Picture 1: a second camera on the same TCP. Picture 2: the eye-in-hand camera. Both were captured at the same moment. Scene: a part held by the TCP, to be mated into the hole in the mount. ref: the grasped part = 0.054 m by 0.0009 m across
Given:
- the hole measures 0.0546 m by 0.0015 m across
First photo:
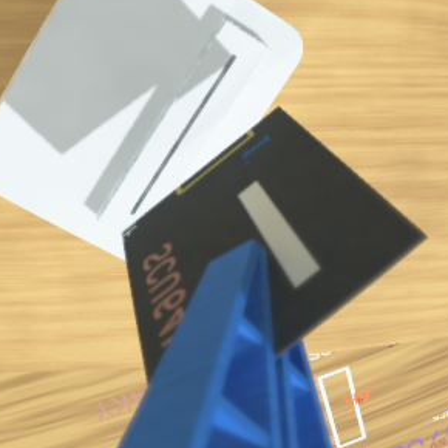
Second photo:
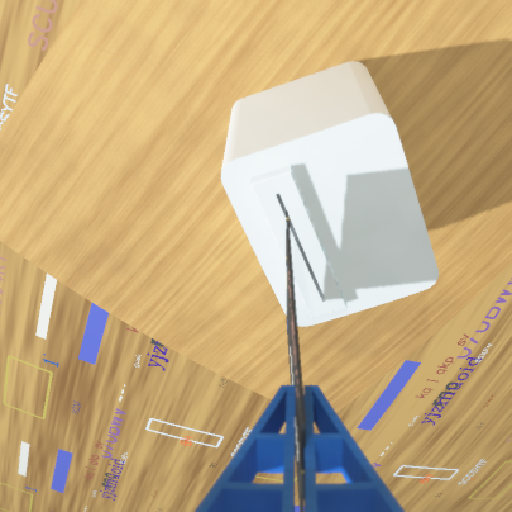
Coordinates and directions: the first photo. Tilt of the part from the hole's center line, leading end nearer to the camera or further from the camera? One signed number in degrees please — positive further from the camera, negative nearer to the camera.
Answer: 2
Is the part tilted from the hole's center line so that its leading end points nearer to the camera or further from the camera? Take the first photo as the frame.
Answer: Further
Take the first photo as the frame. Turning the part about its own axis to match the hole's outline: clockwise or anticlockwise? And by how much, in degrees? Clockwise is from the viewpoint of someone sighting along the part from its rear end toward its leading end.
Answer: Anticlockwise, 19°
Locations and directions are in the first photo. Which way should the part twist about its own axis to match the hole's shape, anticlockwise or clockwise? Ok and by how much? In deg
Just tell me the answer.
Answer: Anticlockwise, 19°
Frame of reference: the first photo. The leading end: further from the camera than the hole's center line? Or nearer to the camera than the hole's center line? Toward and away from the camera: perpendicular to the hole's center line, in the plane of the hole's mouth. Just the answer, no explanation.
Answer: Further
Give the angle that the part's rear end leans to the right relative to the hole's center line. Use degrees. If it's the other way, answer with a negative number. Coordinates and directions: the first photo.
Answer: 2
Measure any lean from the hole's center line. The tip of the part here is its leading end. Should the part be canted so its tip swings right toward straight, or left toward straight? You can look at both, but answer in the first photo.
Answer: Right
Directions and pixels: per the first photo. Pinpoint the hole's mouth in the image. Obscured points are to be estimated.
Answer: (181, 137)
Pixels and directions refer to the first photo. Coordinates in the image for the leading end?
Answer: (199, 170)
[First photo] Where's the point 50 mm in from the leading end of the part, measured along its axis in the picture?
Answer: (241, 249)
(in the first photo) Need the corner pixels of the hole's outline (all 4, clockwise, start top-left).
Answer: (231, 56), (235, 59), (135, 213), (130, 211)
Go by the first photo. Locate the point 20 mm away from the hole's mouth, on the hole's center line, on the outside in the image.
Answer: (191, 161)
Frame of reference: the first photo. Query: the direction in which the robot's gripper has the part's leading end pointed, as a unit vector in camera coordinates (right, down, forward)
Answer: [-0.23, -0.28, 0.93]
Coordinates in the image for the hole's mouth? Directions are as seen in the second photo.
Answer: (302, 251)
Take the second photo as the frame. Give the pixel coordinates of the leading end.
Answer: (287, 272)
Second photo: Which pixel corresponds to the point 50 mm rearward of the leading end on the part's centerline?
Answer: (294, 377)
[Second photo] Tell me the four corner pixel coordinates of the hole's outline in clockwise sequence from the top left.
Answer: (276, 196), (280, 195), (325, 299), (321, 300)
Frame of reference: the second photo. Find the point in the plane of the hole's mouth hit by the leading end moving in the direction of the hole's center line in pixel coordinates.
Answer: (286, 250)
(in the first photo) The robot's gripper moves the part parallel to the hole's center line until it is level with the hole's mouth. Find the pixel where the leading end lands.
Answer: (193, 153)
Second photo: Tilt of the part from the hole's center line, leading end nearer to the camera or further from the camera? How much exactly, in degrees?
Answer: Nearer, 2°
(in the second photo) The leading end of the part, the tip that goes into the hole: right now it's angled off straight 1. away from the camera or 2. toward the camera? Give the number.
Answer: 2
